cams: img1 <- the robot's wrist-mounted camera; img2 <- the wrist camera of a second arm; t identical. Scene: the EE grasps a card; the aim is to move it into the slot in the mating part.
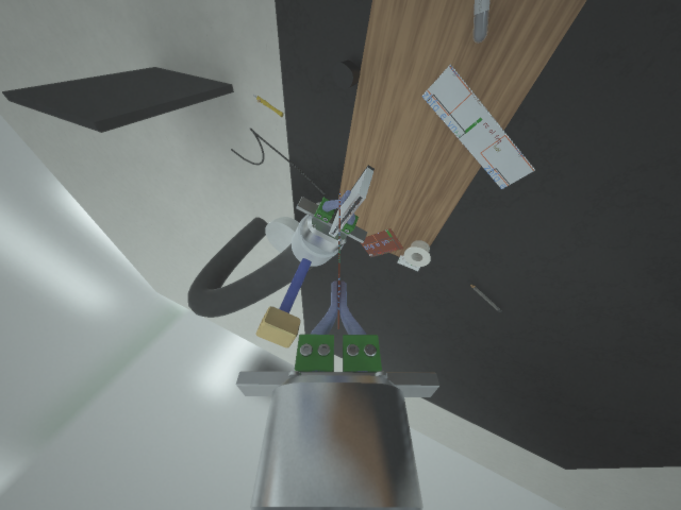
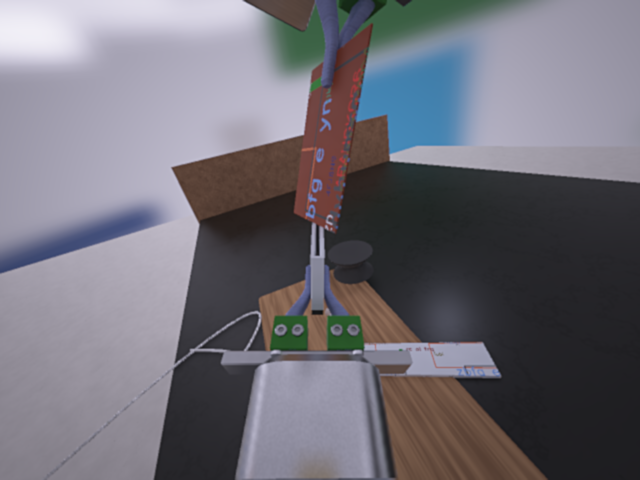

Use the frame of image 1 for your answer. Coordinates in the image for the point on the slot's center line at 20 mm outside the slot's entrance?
[339, 234]

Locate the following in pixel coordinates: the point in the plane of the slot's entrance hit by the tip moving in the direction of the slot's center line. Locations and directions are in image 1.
[341, 216]

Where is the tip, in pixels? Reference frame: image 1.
[339, 220]

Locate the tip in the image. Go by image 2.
[311, 221]

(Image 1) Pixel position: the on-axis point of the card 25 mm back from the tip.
[339, 239]

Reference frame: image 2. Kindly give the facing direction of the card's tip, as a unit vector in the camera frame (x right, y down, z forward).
[-0.15, 0.96, 0.24]

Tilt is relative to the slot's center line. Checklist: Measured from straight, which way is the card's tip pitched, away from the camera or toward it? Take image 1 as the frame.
The tip is pitched 14° away from the camera.

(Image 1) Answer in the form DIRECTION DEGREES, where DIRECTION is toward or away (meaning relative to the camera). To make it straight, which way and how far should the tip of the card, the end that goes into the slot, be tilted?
toward 14

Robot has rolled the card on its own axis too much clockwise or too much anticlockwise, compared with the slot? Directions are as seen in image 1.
anticlockwise

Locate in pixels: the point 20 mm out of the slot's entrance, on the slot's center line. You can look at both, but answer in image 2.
[317, 197]

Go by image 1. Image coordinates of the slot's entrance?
[345, 218]

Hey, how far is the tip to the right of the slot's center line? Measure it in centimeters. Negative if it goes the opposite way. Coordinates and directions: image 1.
-0.4

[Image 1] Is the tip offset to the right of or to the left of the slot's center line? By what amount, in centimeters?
left, 0.4 cm

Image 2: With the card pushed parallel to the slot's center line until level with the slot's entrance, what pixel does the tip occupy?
[311, 230]

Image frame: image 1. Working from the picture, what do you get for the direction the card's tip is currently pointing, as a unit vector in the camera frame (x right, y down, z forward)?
[0.00, -0.68, 0.73]

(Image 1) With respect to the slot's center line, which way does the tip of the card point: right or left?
left

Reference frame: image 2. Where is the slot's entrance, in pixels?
[317, 229]

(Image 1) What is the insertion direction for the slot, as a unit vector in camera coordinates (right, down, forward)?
[0.26, -0.77, 0.58]

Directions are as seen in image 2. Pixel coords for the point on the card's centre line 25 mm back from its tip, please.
[317, 177]

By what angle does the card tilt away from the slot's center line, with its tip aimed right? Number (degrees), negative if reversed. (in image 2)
-9

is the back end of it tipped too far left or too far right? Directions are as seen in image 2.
right

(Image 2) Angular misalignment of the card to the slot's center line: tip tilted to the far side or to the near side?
near side
